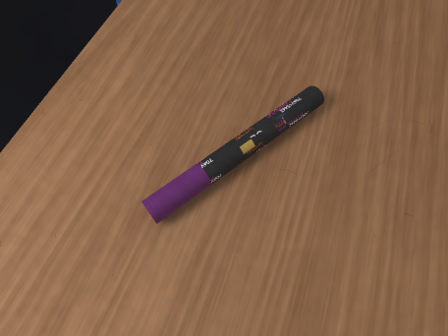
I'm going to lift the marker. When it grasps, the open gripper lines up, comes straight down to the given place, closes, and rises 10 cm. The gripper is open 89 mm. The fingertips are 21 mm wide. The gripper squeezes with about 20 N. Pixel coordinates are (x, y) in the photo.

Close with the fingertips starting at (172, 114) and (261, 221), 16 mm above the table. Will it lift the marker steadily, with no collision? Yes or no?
No
